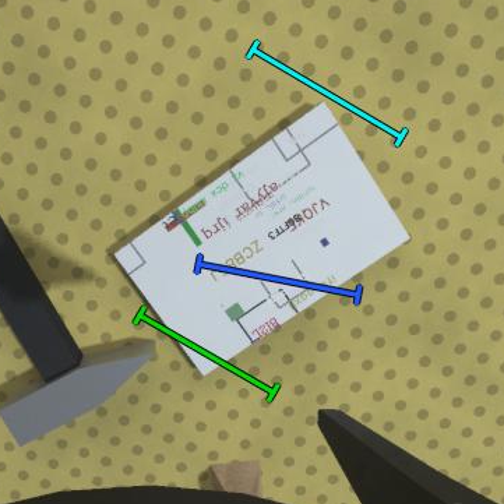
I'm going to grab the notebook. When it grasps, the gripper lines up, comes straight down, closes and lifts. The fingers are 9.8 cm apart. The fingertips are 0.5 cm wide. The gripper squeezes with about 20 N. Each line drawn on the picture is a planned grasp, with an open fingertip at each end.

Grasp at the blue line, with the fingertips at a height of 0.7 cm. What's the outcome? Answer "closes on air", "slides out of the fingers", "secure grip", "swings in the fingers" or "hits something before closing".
hits something before closing
